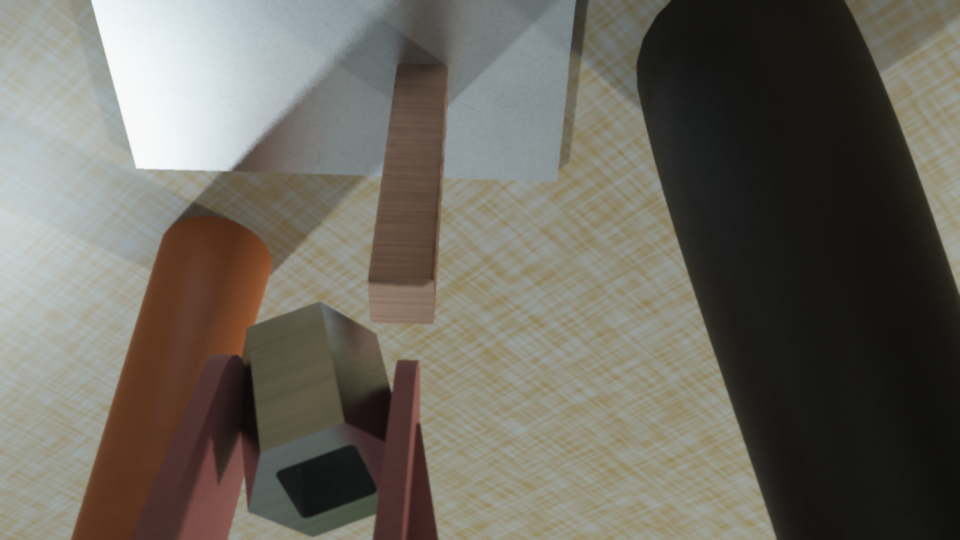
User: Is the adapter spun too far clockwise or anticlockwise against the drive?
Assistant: anticlockwise

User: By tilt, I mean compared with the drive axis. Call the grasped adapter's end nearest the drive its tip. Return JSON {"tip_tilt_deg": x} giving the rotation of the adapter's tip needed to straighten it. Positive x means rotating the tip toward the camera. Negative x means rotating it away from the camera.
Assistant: {"tip_tilt_deg": 9}

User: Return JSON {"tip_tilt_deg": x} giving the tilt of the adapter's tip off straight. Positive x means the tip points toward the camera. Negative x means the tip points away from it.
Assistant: {"tip_tilt_deg": -9}

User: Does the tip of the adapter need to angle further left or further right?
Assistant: Further right

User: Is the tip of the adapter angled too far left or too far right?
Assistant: Too far left

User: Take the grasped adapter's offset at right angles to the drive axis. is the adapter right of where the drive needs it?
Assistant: no

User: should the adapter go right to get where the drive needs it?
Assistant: yes

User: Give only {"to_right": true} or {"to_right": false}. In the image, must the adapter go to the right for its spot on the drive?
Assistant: {"to_right": true}
